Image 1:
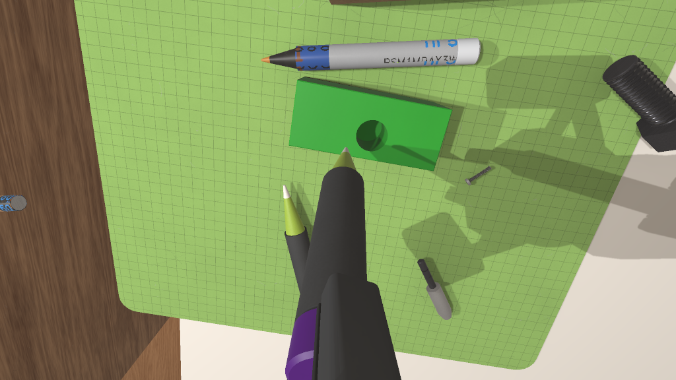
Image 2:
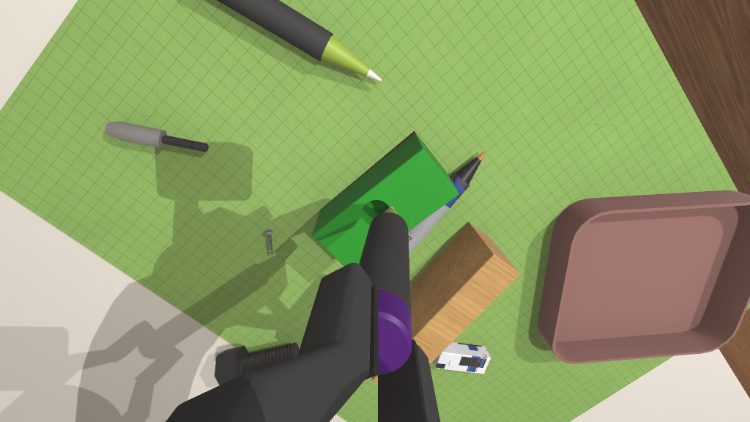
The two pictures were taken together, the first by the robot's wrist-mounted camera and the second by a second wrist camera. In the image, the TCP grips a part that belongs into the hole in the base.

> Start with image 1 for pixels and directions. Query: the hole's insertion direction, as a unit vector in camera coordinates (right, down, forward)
[0.00, -0.37, 0.93]
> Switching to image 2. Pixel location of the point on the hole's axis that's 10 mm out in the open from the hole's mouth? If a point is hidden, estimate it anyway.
[376, 220]
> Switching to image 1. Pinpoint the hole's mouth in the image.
[371, 135]
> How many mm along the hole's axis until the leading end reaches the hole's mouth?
22.5 mm
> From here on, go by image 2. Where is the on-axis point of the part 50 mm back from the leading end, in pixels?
[387, 237]
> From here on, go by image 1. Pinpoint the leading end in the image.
[346, 148]
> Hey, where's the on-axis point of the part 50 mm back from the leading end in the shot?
[342, 195]
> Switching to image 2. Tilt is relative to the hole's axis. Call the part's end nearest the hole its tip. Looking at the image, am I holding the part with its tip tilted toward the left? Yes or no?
No
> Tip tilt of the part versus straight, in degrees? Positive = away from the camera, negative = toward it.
+8.7°
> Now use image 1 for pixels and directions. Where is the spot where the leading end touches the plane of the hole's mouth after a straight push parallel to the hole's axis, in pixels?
[345, 139]
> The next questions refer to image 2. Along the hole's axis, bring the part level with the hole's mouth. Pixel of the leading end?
[389, 193]
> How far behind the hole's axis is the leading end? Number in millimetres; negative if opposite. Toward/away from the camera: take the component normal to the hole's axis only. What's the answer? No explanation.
-13.8
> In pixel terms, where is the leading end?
[391, 207]
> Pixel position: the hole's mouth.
[376, 213]
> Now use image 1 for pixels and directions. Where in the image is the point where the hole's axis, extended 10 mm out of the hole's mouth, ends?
[373, 139]
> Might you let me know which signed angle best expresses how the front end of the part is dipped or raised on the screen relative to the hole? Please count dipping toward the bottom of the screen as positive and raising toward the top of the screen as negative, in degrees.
-9.0°
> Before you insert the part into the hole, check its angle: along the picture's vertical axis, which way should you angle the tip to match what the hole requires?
Down
